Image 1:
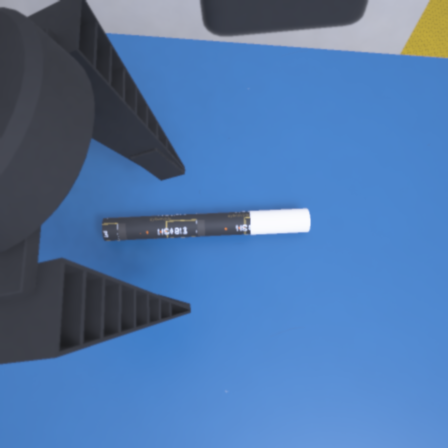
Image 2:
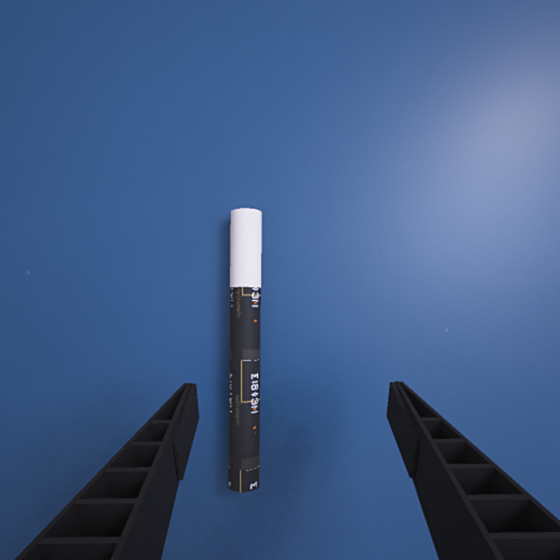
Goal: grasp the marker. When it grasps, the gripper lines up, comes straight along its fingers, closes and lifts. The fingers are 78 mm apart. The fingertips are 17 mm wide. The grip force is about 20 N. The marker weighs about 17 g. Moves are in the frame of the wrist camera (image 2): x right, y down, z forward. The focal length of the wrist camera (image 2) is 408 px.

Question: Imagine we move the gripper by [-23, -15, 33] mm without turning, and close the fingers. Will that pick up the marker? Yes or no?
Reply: No
